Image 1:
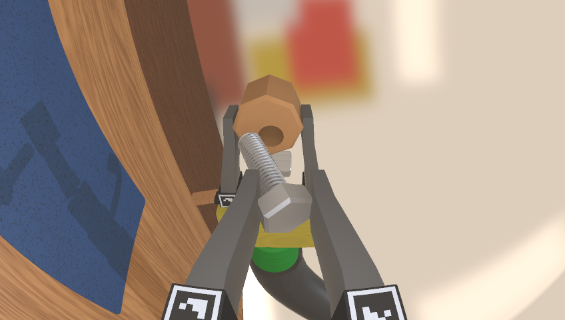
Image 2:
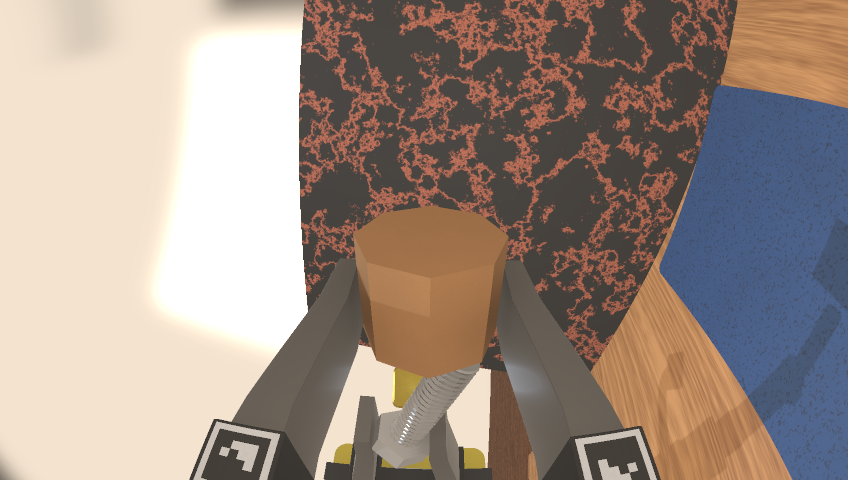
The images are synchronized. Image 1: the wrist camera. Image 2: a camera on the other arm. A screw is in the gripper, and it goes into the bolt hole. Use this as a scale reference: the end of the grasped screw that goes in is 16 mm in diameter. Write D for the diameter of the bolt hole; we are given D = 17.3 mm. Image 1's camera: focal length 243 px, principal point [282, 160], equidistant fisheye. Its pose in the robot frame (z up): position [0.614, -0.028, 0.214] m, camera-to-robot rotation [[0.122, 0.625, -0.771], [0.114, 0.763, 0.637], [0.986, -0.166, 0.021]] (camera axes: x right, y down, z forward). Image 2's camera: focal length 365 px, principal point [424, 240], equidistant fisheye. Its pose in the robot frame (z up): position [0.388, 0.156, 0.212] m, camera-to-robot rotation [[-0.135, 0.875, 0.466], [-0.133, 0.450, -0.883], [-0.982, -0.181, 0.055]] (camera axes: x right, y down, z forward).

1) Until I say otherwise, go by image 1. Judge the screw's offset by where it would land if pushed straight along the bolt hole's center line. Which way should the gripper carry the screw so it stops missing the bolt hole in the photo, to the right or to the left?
It should carry it to the right.

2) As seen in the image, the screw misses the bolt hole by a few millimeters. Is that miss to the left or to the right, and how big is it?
To the left, 14 mm

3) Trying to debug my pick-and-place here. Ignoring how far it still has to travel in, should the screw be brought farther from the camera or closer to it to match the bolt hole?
Closer

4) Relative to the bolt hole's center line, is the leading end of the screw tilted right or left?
left

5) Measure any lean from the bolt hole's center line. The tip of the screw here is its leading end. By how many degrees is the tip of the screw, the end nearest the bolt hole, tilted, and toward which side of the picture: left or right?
23° to the left

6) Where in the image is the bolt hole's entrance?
[270, 136]

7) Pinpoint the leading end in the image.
[249, 141]

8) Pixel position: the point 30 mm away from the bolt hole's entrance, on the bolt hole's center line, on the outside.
[268, 165]

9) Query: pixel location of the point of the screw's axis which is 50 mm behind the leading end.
[277, 195]

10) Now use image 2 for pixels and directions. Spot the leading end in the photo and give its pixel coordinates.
[462, 356]

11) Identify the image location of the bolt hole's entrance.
[423, 344]

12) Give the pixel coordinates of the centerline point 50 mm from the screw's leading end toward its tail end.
[409, 428]

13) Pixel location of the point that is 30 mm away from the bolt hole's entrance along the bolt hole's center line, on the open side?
[423, 396]

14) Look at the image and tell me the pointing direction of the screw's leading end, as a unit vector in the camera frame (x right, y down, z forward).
[0.40, -0.82, -0.40]

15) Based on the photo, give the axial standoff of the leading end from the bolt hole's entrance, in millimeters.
6 mm

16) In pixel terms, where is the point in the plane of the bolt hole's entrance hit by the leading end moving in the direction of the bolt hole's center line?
[463, 344]

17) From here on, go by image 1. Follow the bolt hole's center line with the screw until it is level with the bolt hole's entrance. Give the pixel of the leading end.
[250, 136]

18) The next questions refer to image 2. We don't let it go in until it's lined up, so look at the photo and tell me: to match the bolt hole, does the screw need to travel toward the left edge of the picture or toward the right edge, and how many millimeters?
Toward the left edge, 14 mm

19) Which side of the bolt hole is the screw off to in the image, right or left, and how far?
Right, 14 mm

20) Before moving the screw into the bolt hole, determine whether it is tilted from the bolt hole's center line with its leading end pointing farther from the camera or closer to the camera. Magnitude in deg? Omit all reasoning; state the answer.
farther, 3°

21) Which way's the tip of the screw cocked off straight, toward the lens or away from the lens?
Away
